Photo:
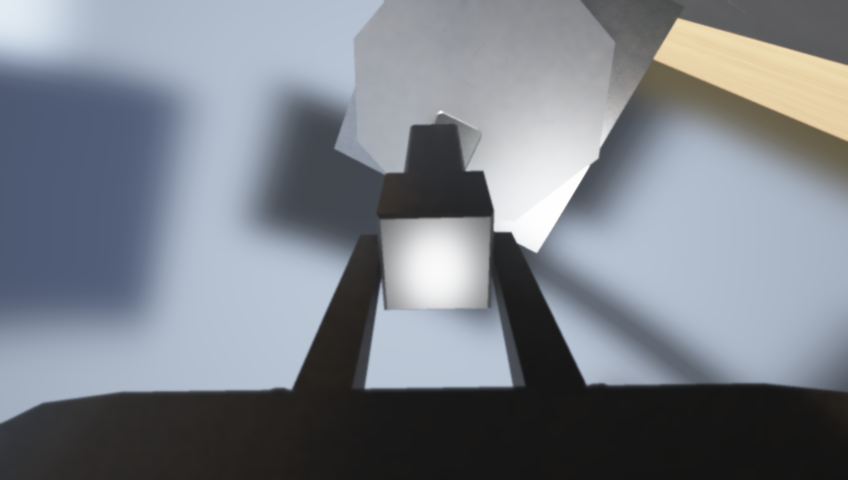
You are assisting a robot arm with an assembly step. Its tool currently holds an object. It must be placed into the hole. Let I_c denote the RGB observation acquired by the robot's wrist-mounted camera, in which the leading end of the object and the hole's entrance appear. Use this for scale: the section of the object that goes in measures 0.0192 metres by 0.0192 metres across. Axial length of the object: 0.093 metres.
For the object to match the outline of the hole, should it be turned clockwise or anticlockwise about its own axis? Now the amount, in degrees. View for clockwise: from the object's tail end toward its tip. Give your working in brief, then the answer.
Across its tip, its midline runs from (412, 147) to (455, 146)
Matched to the hole, that would run from (414, 138) to (453, 154)
So it's rolled about 24° anticlockwise
Answer: clockwise, 24 deg
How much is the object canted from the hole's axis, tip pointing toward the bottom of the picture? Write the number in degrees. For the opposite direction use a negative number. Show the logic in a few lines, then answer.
Tip at (434, 146)
50 mm back along its center line: (435, 194)
If it were straight, that would be at (393, 177)
The difference has a component of 16.1 px toward the bottom of the picture
At about 3.07 px/mm, that's 16.1 / 3.07 = 5.2 mm
Its tail end leans asin(5.2 / 50) = 6° that way, so its tip points toward the top of the picture
Answer: -6
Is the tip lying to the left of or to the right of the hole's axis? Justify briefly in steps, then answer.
Tip at (434, 146), hole at (450, 143)
Gap along the axis ≈ 5.7 mm
Pushed straight in, it lands at (437, 144)
Its miss has a component of 12.8 px to the left
Scale that way ≈ 2.34 px/mm
Offset = 12.8 / 2.34 = 5.5 mm
Answer: left
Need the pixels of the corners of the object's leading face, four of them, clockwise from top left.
(412, 126), (455, 125), (455, 166), (413, 167)
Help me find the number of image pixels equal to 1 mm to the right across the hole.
2.4
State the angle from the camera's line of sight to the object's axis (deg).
17 deg
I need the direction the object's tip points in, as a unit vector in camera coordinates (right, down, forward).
[0.01, -0.46, 0.89]
